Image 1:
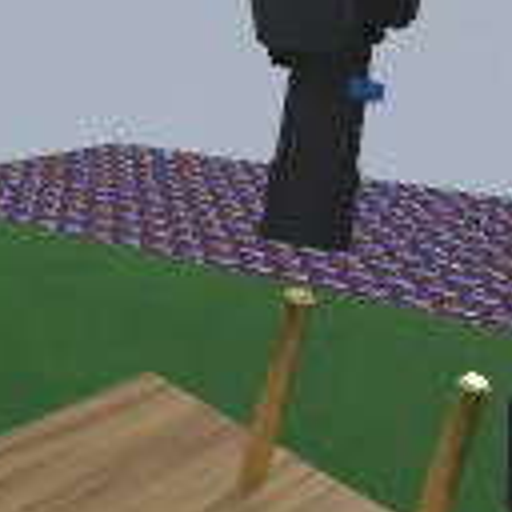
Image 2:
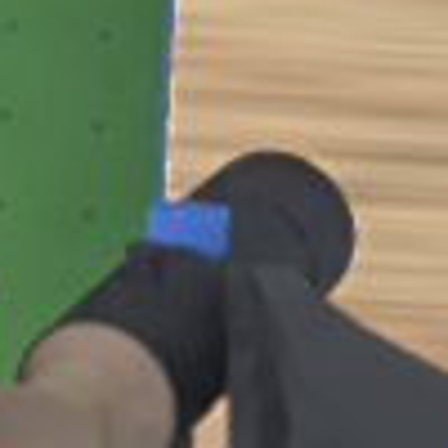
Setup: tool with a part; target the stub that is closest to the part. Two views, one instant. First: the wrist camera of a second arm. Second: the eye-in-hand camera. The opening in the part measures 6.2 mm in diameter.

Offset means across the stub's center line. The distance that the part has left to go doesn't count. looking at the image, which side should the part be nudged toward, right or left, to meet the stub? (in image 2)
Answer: right
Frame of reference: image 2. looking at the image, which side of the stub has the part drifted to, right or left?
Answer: left
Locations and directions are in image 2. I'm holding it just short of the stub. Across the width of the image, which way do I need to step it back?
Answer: To the right.
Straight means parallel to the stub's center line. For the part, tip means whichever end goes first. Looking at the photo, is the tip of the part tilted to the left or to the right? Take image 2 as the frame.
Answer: To the right.
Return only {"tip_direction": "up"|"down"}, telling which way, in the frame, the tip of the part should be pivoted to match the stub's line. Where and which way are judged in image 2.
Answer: {"tip_direction": "down"}
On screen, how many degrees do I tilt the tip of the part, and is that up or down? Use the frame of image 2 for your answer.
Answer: 13°, down
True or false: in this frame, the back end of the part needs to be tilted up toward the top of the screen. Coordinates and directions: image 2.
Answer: True
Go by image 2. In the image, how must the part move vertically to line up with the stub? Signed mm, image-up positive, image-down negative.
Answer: +3 mm
